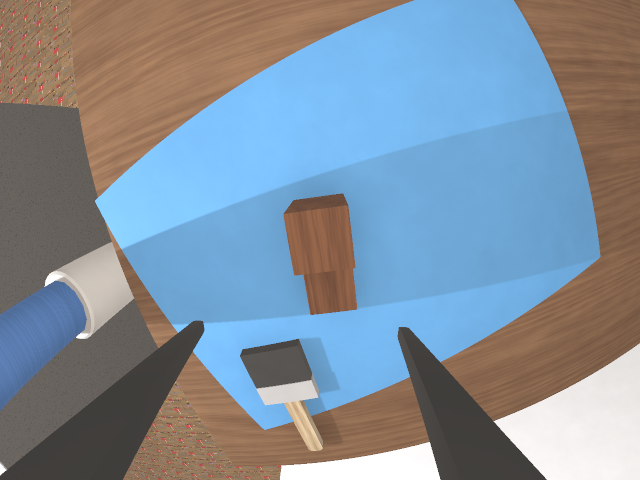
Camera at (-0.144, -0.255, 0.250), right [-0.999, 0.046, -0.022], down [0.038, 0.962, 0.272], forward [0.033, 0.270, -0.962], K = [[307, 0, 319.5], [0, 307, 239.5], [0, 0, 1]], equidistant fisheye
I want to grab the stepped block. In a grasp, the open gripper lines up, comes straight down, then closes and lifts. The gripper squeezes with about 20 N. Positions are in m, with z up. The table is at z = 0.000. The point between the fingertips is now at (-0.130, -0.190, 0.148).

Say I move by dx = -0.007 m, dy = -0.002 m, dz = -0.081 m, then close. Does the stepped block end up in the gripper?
No
